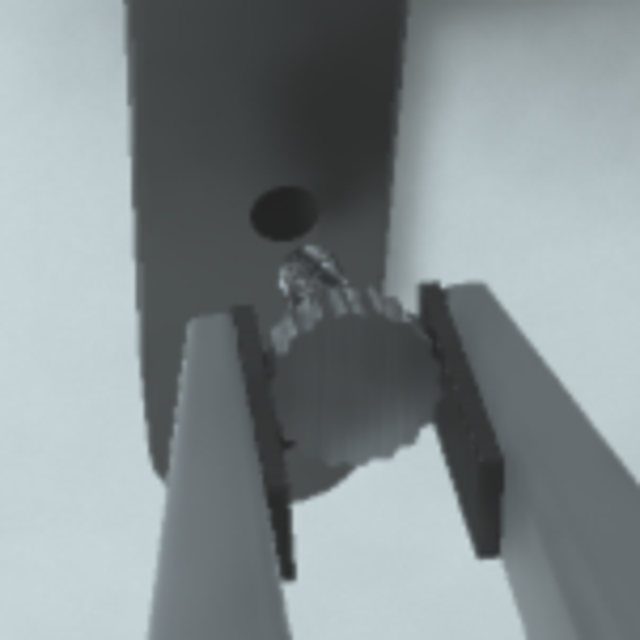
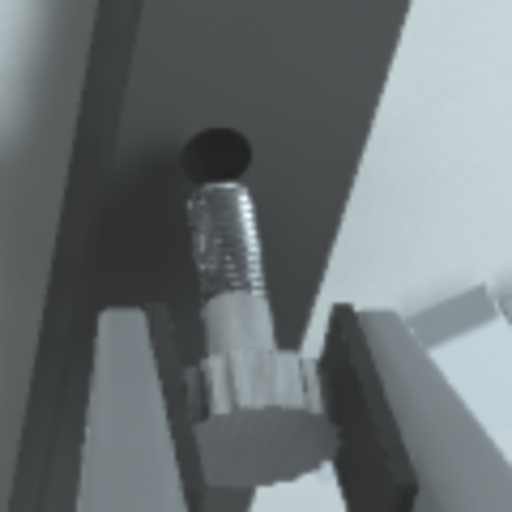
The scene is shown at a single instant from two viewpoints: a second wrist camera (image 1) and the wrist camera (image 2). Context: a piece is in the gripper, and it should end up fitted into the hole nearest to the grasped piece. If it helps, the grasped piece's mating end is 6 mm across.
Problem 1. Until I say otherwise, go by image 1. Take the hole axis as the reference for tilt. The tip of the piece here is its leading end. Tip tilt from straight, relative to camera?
16° away from the camera.
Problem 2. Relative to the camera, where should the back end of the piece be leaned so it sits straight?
Away from the camera
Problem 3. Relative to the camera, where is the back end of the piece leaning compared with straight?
Toward the camera
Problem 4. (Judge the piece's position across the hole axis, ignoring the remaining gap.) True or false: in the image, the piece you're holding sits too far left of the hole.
False
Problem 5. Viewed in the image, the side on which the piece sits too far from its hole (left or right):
Right
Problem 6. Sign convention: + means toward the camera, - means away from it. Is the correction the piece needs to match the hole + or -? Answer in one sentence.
The correction is +.
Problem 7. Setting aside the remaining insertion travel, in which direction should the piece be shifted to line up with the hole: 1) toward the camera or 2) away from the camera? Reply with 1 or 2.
1
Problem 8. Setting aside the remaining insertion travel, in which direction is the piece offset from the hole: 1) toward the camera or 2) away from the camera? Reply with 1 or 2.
2
